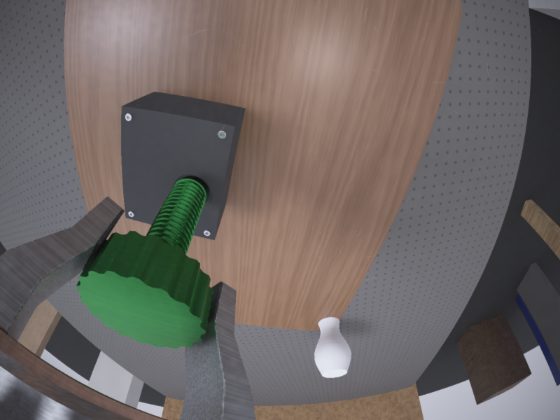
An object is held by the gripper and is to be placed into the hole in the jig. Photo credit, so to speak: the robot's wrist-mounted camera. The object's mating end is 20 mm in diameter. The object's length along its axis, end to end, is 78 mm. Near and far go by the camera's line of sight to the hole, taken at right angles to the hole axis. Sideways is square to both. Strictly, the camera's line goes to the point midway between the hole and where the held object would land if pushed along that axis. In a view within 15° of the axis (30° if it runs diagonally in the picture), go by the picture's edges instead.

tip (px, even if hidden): (189, 193)
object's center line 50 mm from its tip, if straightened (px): (156, 257)
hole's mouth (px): (192, 193)
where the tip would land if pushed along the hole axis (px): (194, 185)

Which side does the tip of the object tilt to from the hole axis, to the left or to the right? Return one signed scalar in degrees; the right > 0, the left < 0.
-2

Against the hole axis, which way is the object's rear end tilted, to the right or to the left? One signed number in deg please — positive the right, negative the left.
2

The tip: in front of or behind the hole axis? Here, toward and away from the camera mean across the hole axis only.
in front

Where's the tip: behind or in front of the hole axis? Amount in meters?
in front, 0.0053 m
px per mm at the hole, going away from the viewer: 1.4
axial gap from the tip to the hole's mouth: 0.0086 m
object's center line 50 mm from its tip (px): (159, 259)
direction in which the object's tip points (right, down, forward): [0.00, -0.58, 0.81]
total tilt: 2°
